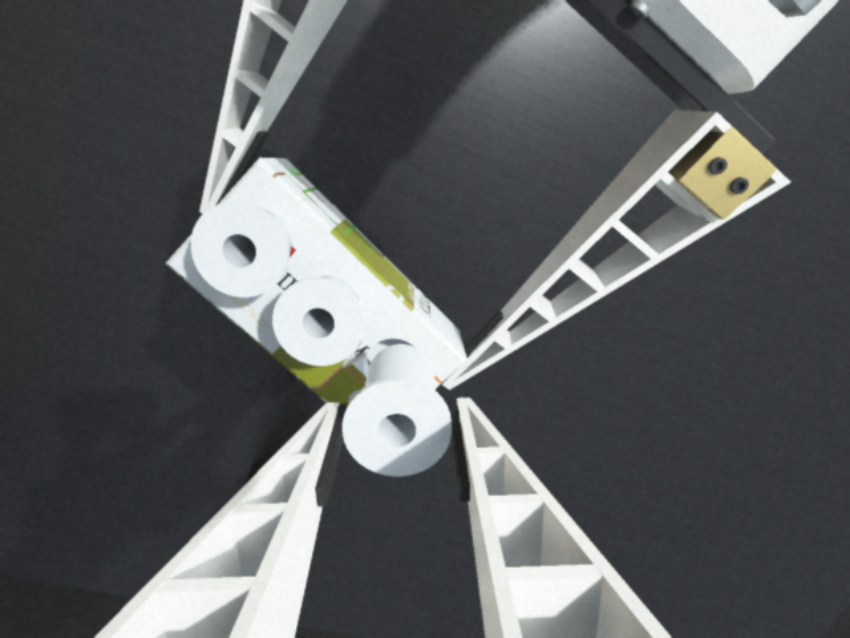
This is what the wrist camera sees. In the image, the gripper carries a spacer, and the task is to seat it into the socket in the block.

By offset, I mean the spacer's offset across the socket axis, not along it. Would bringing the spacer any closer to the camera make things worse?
Yes
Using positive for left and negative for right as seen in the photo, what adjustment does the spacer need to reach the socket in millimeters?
+2 mm
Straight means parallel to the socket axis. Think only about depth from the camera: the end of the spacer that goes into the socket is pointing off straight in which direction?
Toward the camera
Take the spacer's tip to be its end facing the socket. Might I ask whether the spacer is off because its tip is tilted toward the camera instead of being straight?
Yes
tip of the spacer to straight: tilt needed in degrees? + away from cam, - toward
+2°
